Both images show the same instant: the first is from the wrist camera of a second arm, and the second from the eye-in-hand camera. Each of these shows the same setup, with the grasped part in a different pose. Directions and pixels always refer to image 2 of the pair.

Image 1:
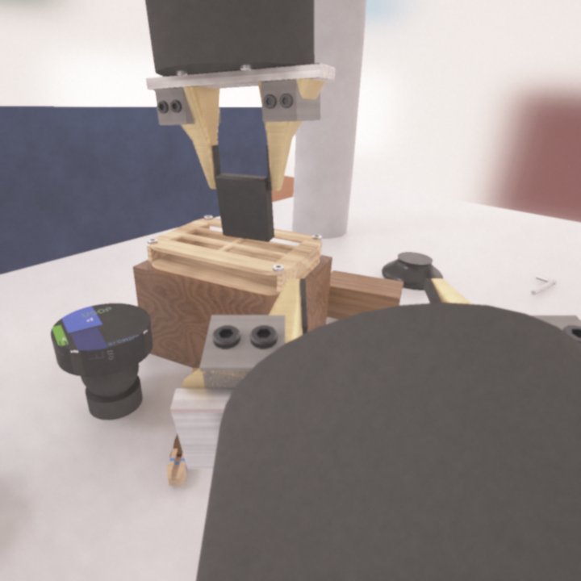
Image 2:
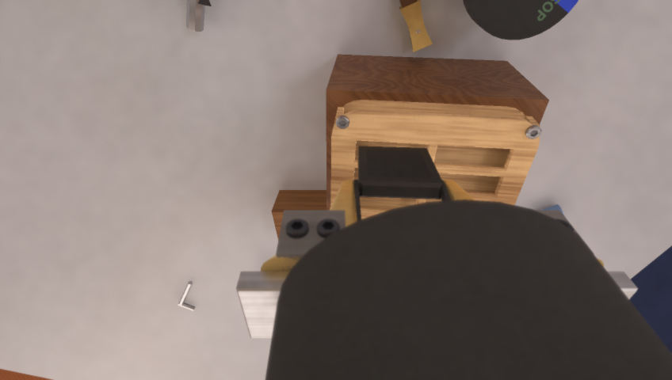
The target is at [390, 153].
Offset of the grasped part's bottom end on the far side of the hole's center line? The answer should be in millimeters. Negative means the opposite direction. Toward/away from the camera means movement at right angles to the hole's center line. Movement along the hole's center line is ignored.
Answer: -7.2
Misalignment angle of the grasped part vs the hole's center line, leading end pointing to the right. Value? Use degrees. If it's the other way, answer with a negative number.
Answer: -3
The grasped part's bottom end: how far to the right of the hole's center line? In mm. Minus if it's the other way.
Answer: 0.5
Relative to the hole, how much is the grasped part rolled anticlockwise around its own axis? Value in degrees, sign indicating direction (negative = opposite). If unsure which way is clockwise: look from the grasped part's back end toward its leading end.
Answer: 1
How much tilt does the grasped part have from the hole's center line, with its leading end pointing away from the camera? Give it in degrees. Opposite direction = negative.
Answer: 7
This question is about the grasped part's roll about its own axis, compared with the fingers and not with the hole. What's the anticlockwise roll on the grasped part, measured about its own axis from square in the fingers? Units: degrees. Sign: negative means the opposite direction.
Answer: -1
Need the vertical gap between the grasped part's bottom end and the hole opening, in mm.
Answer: 12.1

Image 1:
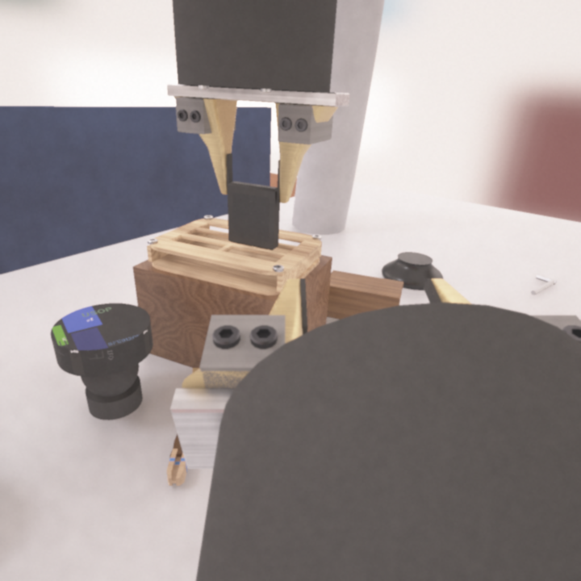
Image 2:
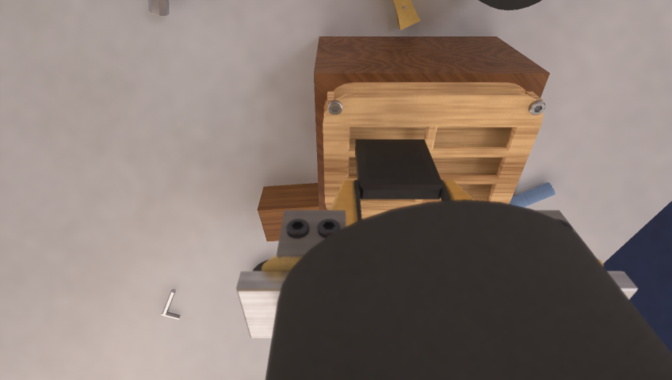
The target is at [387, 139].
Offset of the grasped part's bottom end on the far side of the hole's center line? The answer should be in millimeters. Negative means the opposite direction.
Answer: 0.0
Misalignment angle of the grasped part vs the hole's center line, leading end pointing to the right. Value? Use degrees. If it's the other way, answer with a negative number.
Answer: 0
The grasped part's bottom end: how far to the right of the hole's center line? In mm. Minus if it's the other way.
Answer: 0.0
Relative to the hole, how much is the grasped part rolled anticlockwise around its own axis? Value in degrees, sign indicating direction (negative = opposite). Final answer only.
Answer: 0
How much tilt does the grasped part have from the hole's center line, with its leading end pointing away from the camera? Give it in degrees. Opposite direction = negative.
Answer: 0
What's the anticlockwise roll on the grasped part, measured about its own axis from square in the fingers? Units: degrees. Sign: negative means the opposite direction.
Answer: 0
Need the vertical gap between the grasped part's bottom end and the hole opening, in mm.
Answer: 5.1

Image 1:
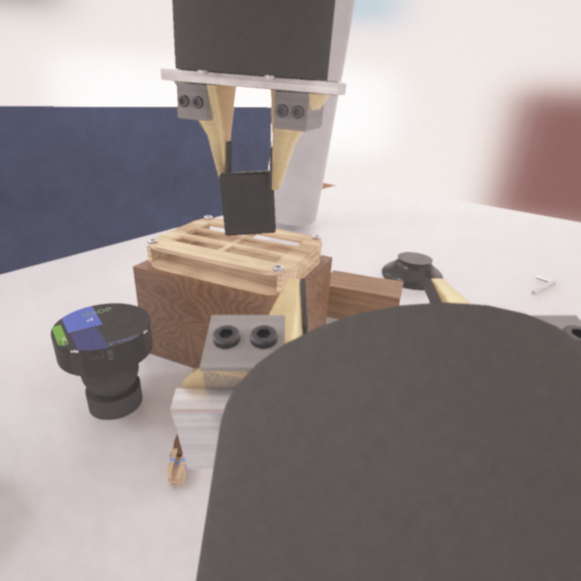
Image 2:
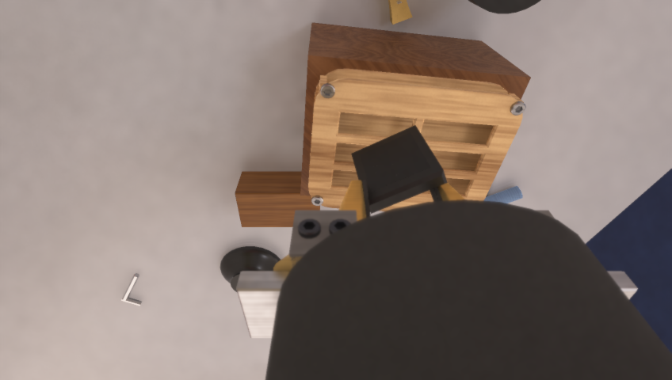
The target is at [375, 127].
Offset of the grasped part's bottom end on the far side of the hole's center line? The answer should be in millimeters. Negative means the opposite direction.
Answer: 3.1
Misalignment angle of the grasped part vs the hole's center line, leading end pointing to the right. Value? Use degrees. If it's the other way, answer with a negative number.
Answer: -5
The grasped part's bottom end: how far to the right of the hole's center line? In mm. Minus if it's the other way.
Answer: 1.9
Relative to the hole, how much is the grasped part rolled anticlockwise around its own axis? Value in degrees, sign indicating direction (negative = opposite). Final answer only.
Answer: 30
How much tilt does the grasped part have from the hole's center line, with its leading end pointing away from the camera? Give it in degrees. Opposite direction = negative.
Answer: -2
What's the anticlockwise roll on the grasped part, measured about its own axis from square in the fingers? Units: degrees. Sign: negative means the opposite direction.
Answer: 24
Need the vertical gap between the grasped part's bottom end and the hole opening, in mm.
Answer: 11.4
